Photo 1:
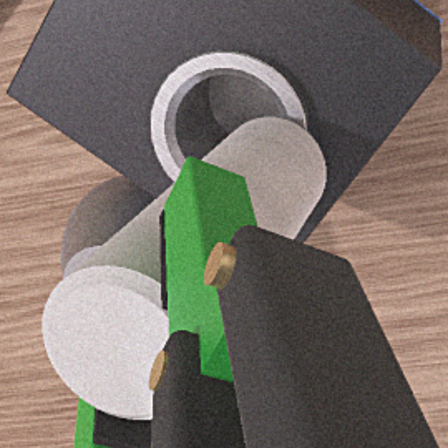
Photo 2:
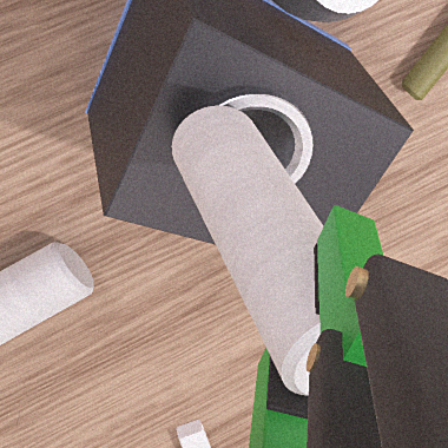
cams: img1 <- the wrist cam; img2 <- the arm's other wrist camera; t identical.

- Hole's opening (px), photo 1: (227, 133)
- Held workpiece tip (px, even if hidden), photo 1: (275, 168)
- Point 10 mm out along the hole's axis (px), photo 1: (217, 145)
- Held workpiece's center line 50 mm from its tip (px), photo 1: (205, 248)
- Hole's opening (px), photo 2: (255, 152)
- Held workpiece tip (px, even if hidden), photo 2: (214, 142)
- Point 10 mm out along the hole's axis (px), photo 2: (263, 169)
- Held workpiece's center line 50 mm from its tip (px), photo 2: (275, 246)
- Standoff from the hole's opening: 2.4 mm
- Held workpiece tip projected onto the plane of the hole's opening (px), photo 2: (213, 138)
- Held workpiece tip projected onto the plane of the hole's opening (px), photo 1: (276, 165)
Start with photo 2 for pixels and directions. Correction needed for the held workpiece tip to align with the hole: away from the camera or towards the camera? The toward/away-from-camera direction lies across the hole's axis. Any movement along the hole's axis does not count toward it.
Away
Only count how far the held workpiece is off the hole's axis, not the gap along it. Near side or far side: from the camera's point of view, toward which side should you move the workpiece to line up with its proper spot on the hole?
Far side
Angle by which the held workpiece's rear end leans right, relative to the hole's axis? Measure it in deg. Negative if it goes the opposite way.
5
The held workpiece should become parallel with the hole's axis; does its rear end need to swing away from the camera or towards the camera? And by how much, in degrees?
Towards, 2°
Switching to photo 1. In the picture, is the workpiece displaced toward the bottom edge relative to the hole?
Yes
